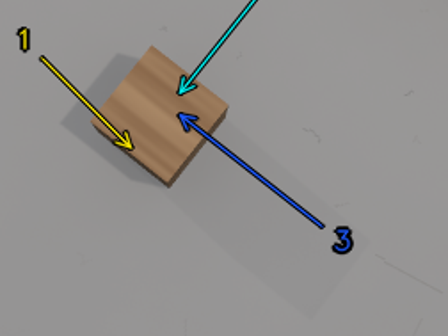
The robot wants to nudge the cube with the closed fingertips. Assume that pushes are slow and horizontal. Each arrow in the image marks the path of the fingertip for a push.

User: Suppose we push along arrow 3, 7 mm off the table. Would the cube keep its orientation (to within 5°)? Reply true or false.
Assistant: false

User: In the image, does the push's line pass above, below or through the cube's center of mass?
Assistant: Above it

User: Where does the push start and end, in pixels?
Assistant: From (322, 226) to (180, 115)
